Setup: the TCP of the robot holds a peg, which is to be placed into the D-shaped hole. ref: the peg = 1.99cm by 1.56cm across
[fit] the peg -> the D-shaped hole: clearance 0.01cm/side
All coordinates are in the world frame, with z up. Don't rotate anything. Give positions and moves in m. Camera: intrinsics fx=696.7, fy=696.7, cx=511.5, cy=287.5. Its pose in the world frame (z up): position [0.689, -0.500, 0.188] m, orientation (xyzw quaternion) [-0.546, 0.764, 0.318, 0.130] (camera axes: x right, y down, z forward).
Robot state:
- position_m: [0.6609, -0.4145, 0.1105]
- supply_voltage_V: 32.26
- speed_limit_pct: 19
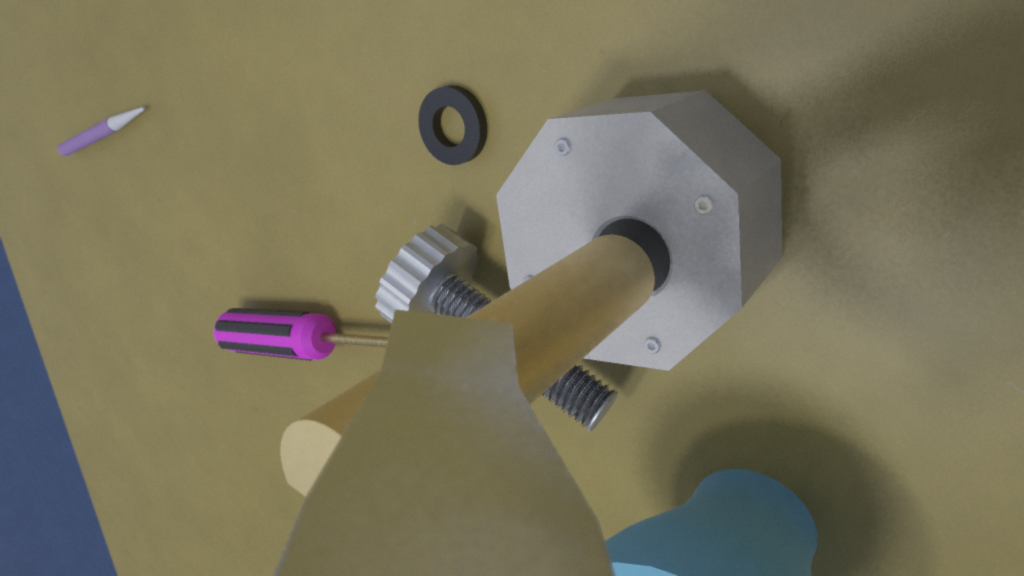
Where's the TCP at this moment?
[0.6609, -0.4145, 0.1105]
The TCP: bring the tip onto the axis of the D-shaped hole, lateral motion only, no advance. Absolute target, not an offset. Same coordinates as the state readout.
[0.6623, -0.4157, 0.1105]
